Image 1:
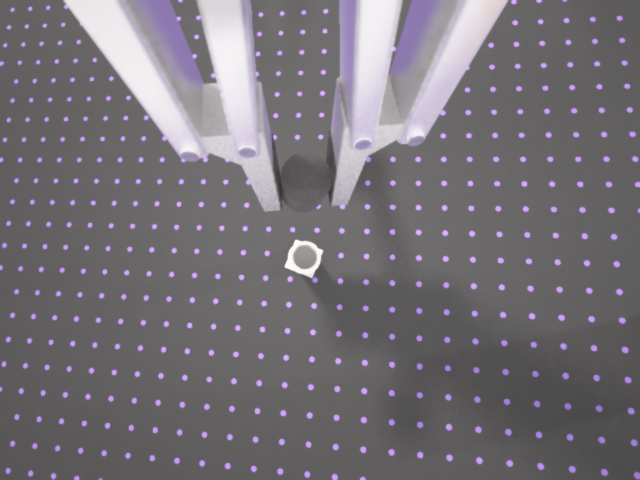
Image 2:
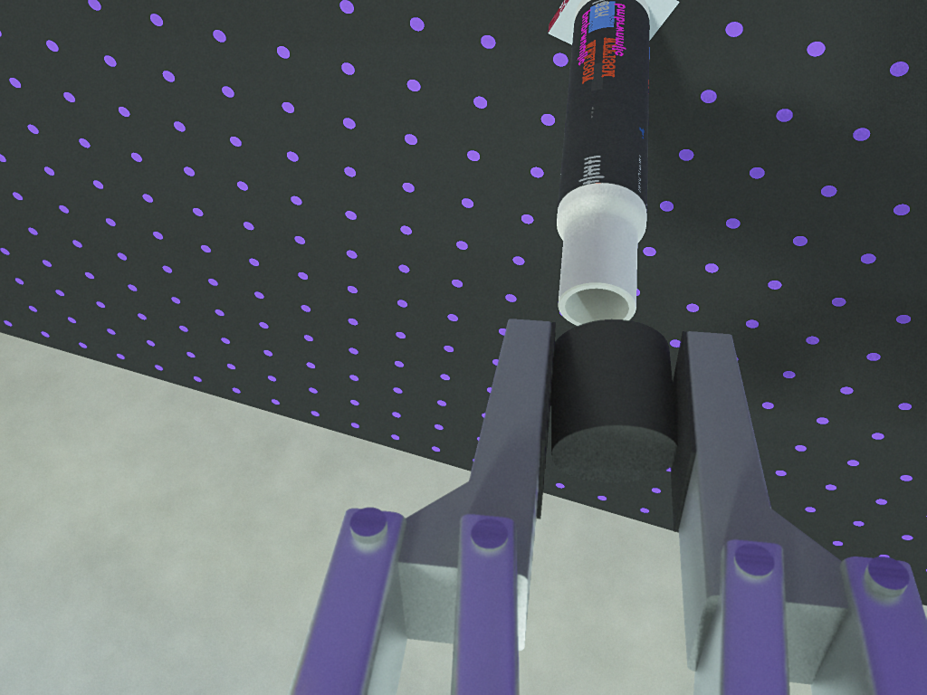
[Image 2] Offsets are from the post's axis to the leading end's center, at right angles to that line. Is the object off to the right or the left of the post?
It's off to the right.

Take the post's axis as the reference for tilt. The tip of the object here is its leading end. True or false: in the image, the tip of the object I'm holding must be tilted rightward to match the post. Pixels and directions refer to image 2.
True

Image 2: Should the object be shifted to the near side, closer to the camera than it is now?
No
